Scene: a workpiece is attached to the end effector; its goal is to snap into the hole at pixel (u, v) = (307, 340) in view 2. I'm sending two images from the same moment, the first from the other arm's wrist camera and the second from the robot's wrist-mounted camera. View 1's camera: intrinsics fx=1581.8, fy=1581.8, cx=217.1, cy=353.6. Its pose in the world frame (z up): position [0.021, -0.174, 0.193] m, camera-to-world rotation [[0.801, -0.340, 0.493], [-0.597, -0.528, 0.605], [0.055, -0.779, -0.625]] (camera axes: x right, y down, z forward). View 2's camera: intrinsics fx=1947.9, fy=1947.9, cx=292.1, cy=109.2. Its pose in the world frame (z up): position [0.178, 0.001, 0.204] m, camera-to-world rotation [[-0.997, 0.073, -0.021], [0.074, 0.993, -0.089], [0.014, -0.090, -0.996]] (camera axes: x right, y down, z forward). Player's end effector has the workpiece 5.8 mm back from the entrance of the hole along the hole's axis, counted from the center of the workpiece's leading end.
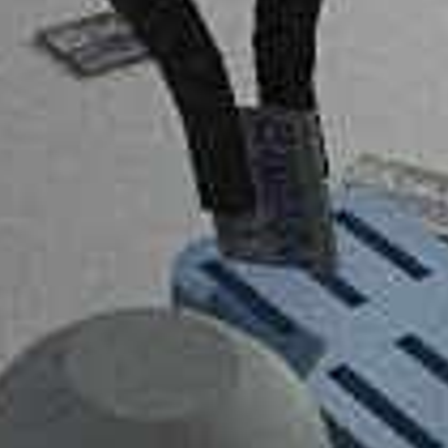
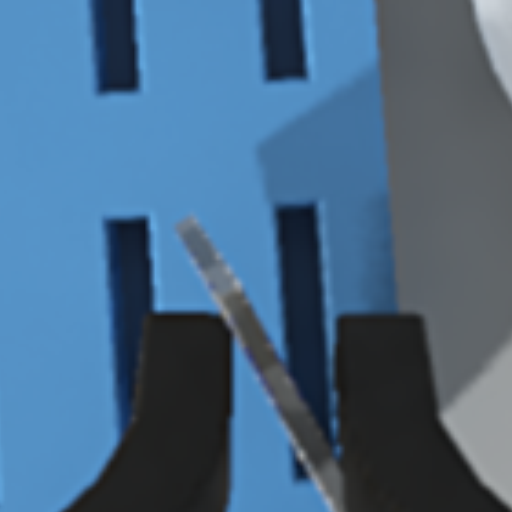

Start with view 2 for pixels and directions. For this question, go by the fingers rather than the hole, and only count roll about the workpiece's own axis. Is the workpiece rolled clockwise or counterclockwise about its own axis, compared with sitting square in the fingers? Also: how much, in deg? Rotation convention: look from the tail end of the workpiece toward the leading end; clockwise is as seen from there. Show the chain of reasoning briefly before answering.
Across its leading end, its midline runs from (234, 336) to (253, 325)
Square in the fingers, that would run from (232, 331) to (255, 331)
So it's rolled about 29° counterclockwise
Final answer: counterclockwise, 29 degrees
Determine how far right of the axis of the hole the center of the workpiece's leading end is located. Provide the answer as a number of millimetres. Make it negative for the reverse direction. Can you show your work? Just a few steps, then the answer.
Leading end at (244, 331), hole at (307, 340)
Gap along the axis ≈ 5.8 mm
Pushed straight in, it lands at (244, 329)
Its miss has a component of 62.9 px left
Scale that way ≈ 10.51 px/mm
Offset = 62.9 / 10.51 = 6.0 mm
Final answer: -6.0
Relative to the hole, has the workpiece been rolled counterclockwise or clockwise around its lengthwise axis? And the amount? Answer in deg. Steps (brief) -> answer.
Across its leading end, its midline runs from (234, 336) to (253, 325)
Matched to the hole, that would run from (232, 332) to (255, 330)
So it's rolled about 25° counterclockwise
Final answer: counterclockwise, 25 degrees
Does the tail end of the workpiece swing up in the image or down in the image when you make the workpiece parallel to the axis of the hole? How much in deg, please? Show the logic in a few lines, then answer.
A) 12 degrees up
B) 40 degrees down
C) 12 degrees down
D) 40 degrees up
Leading end at (244, 331)
30 mm back along its center line: (298, 419)
If it were straight, that would be at (239, 340)
The difference has a component of 79.3 px down in the image
At about 13.1 px/mm, that's 79.3 / 13.1 = 6.1 mm
Its tail end leans asin(6.1 / 30) = 12° that way, so its leading end points up in the image
Final answer: A
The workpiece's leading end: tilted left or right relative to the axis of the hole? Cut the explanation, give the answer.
left
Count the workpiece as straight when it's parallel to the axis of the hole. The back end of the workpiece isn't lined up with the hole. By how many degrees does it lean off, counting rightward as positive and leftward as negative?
+9°
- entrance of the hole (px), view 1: (248, 296)
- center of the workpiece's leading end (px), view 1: (280, 265)
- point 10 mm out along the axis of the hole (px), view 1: (252, 252)
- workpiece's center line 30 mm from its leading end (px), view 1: (253, 119)
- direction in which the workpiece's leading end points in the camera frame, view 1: [0.18, 0.82, 0.54]
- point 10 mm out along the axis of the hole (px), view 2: (309, 343)
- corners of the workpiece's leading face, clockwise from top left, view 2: (172, 225), (192, 213), (313, 435), (294, 446)
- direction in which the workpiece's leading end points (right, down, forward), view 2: [-0.16, -0.11, 0.98]
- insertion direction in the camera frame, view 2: [-0.01, 0.09, 1.00]
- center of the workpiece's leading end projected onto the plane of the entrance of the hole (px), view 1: (278, 290)
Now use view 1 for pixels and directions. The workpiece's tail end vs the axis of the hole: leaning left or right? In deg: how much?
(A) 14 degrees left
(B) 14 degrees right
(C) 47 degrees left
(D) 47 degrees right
A
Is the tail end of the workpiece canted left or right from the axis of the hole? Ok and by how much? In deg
left, 14 degrees
